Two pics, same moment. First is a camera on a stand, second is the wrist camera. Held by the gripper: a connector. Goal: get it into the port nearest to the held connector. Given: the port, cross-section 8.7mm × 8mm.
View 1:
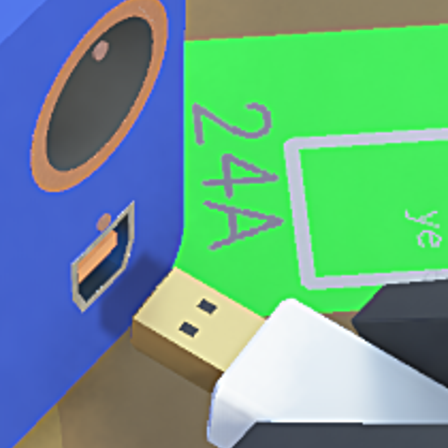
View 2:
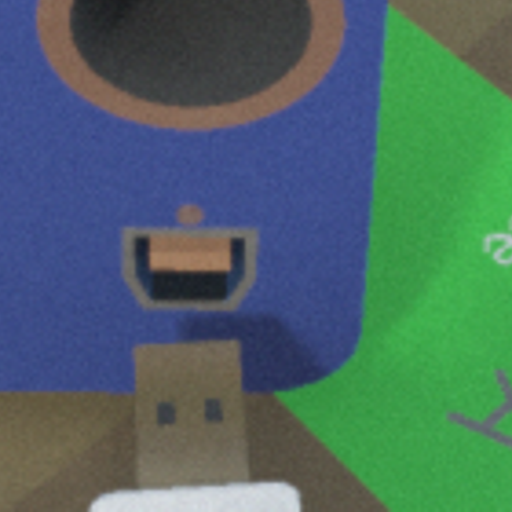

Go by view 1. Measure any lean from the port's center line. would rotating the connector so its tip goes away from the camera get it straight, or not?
yes
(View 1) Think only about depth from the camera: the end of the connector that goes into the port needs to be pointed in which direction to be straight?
Away from the camera
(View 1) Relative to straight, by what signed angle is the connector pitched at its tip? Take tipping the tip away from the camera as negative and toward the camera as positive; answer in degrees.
+7°
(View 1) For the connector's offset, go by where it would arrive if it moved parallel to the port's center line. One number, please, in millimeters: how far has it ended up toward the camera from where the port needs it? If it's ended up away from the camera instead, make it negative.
-3 mm
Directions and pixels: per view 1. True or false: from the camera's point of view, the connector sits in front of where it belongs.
False
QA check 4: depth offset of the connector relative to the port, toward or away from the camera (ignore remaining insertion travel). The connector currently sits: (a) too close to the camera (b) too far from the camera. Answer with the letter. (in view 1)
b
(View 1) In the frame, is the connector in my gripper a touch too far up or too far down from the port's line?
down
